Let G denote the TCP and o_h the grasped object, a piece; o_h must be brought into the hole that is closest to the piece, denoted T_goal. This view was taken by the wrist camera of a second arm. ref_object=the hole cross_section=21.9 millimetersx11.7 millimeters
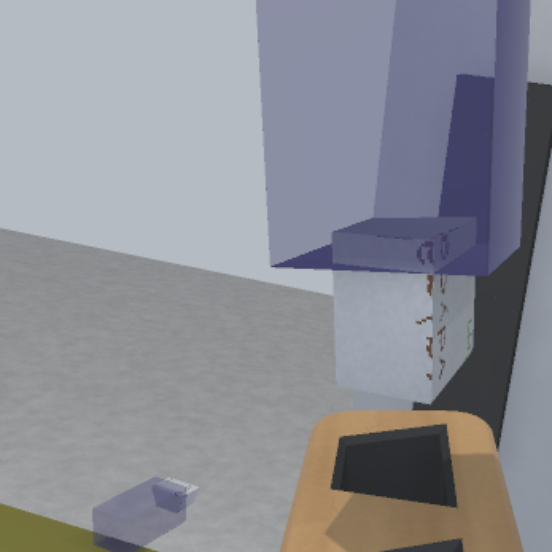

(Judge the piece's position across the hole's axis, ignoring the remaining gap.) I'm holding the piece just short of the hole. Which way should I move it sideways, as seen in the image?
Left.
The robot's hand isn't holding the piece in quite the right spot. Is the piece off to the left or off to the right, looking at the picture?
It's off to the right.
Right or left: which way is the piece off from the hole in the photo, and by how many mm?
Right, 1.3 mm
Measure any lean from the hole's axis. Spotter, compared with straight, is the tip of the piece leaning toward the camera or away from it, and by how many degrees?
Toward the camera, 2.0°
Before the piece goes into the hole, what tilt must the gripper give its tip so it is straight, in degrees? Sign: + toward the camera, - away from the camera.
-2.0°
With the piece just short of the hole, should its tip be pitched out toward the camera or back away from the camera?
Back away from the camera
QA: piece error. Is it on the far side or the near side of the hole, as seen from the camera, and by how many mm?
Near side, 2.5 mm
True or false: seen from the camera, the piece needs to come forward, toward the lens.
False
